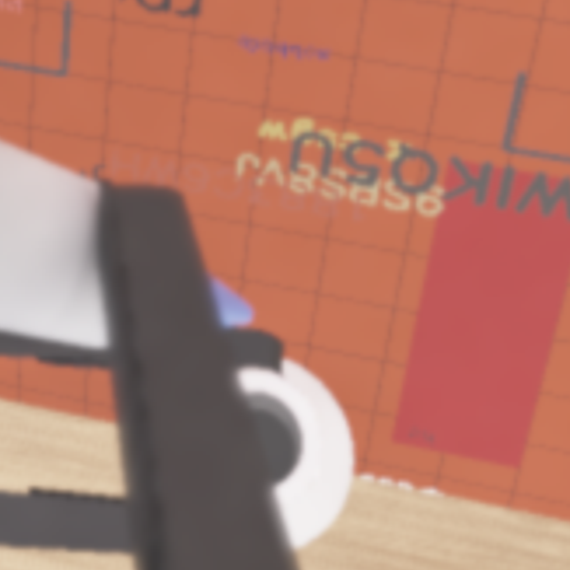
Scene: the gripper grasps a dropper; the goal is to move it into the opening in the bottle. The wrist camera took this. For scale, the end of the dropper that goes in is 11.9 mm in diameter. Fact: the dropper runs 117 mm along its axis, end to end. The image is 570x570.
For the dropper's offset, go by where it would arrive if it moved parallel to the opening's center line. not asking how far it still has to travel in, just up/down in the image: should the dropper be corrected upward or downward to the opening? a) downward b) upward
a
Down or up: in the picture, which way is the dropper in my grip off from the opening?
up
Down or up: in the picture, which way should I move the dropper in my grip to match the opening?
down
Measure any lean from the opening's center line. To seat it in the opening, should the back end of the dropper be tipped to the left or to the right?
right
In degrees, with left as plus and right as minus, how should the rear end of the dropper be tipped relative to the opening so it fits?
-14°
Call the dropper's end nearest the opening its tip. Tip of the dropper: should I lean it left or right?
Left.
